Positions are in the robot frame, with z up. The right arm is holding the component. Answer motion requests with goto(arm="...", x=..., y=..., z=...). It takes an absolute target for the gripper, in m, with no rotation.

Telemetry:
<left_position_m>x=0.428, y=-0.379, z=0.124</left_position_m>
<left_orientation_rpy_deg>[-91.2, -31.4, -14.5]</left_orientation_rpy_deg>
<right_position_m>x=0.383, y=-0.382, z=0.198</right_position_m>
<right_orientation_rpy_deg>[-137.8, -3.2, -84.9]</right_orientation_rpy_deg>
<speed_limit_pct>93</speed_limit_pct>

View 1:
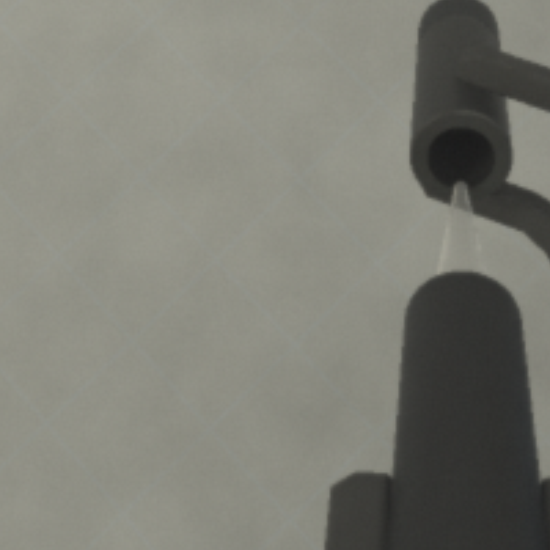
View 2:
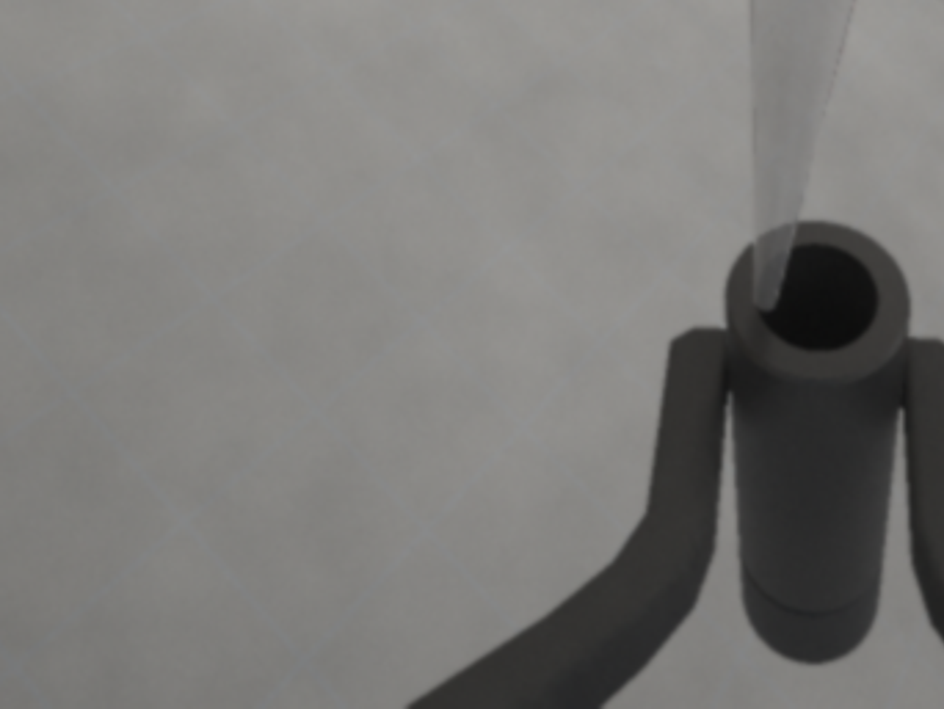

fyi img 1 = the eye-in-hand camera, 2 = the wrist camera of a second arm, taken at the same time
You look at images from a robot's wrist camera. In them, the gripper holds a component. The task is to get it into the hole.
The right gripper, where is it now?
x=0.383, y=-0.382, z=0.198
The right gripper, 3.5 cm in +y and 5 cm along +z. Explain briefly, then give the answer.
Now at x=0.383, y=-0.382, z=0.198
Move by x=0.000, y=0.035, z=0.050
x: 0.383 + 0.000 = 0.383
y: -0.382 + 0.035 = -0.347
z: 0.198 + 0.050 = 0.248
Answer: goto(arm="right", x=0.383, y=-0.347, z=0.248)
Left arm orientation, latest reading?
[-91.2, -31.4, -14.5]
